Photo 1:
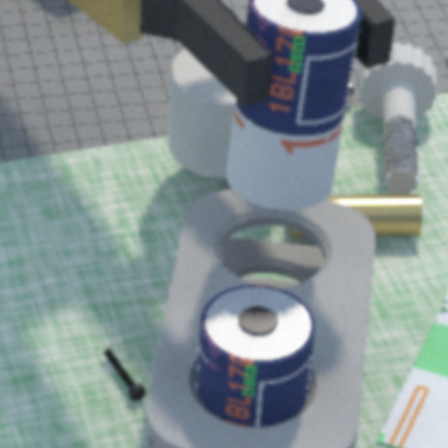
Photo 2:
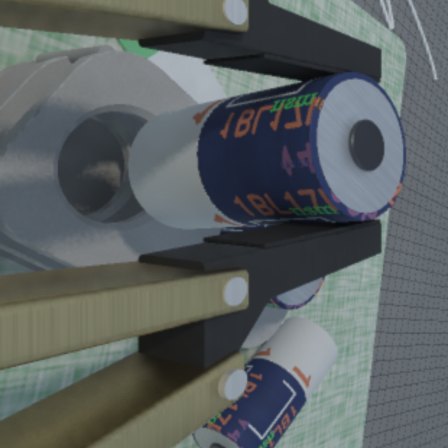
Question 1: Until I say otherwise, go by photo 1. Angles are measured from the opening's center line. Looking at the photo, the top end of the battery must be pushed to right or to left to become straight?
left

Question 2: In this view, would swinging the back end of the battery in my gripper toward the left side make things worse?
No

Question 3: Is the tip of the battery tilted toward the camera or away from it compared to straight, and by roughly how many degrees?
Toward the camera, 5.9°

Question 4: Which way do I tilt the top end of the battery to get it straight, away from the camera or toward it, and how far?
Toward the camera, 5.9 degrees

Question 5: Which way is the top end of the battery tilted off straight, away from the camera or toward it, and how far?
Away from the camera, 5.9 degrees
